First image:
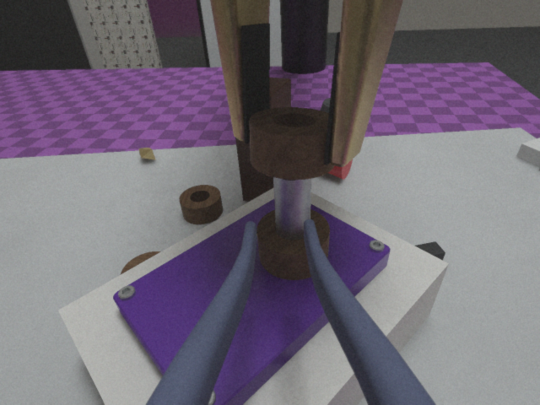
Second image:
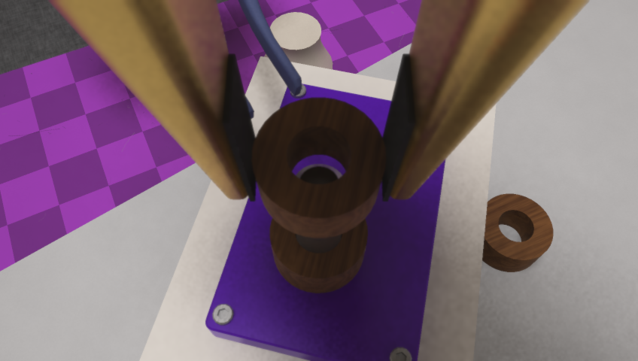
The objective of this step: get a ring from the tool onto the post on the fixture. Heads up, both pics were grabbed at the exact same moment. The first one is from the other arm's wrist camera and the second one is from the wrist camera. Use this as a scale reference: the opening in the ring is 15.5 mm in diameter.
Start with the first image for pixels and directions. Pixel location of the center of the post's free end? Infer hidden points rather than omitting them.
(292, 165)

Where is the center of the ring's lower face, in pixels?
(292, 160)

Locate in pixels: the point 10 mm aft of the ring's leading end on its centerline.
(293, 135)

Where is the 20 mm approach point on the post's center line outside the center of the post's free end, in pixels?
(291, 115)

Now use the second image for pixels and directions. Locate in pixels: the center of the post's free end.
(319, 183)

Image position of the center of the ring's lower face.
(319, 180)

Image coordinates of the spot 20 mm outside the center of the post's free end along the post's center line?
(319, 142)

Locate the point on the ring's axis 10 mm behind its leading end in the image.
(319, 164)

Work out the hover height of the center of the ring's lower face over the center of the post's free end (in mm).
2 mm

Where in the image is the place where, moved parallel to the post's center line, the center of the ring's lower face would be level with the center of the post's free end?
(318, 184)

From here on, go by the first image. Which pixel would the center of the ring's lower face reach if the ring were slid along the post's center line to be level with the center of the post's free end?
(292, 165)

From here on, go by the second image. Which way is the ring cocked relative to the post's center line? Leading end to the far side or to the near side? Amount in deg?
far side, 6°

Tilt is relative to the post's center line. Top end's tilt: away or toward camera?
toward

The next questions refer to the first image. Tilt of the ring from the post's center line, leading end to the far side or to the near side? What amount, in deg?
near side, 5°

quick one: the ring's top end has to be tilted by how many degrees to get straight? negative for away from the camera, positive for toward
+5°
